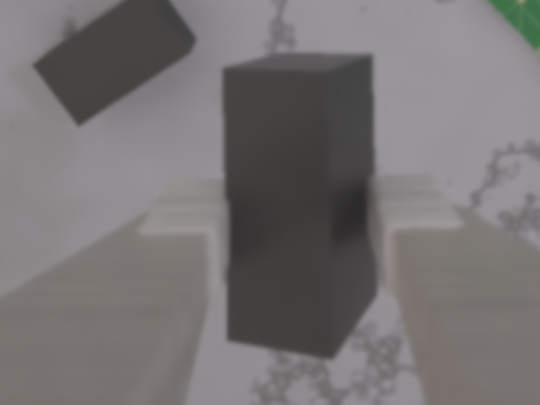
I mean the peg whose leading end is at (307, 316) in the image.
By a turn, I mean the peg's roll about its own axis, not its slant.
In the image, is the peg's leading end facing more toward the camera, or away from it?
Away
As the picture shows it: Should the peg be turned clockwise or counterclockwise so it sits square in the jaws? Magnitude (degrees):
Counterclockwise, 22 degrees
